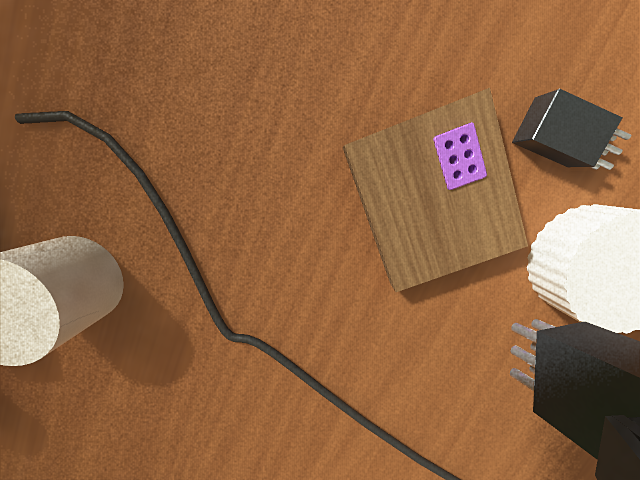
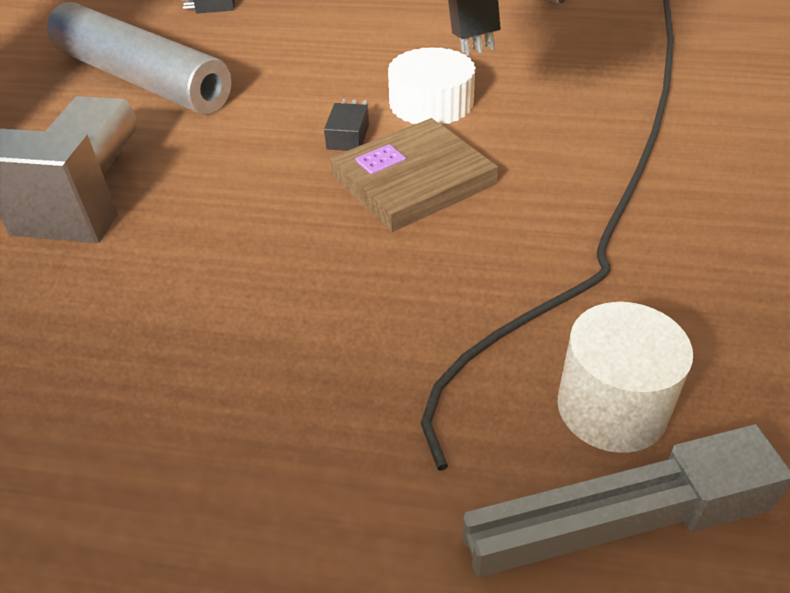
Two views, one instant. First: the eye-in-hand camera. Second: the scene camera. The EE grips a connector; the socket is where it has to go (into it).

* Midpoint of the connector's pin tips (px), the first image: [524, 347]
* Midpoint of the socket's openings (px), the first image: [461, 157]
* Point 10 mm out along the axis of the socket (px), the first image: [476, 155]
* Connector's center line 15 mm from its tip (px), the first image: [604, 390]
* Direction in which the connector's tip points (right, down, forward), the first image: [-0.23, -0.13, 0.96]
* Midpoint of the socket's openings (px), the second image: [380, 157]
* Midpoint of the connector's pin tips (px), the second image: [477, 50]
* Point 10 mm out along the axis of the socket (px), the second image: [379, 137]
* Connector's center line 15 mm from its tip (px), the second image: [474, 11]
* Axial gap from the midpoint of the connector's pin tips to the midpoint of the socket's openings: 44.9 mm
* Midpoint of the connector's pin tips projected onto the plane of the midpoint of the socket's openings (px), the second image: [473, 146]
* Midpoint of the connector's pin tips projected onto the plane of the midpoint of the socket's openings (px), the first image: [442, 277]
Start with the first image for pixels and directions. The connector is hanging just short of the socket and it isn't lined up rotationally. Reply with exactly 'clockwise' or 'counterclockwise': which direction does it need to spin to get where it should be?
counterclockwise
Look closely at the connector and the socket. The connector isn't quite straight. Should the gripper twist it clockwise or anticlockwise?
anticlockwise
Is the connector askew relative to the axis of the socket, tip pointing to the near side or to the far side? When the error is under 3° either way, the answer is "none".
Near side
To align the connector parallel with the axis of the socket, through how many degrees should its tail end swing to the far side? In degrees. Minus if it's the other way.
-11
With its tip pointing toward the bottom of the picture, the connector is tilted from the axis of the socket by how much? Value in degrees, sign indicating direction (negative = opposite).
9
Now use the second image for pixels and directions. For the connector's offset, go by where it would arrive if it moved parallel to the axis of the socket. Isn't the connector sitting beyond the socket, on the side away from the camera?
Yes
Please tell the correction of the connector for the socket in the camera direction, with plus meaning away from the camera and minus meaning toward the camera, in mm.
-7.7 mm
